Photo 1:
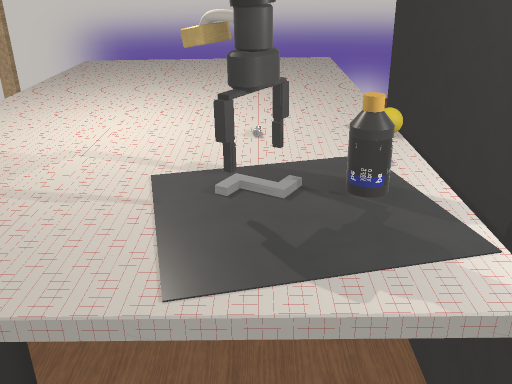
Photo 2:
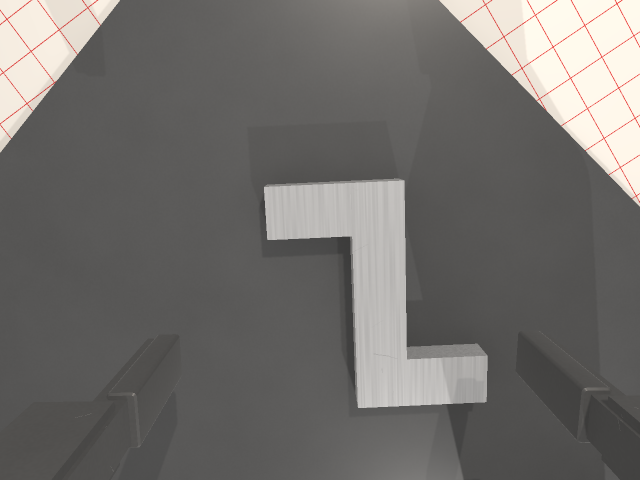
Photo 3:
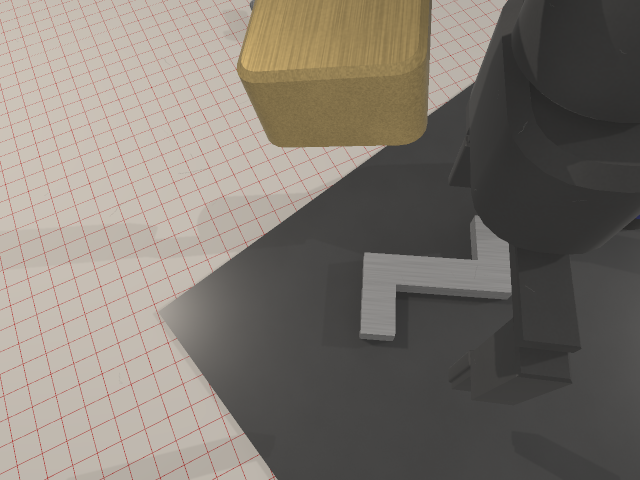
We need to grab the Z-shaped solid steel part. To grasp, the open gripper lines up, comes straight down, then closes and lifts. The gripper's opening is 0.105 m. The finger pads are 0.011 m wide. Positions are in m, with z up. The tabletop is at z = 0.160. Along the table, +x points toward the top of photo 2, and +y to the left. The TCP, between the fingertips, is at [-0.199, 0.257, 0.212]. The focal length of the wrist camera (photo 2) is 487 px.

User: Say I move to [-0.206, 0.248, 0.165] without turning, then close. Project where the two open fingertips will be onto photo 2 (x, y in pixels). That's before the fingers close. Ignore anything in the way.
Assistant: [235, 324] and [490, 321]

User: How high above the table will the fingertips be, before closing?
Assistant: 0.005 m

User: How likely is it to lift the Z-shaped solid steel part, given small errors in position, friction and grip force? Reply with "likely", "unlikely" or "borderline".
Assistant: likely
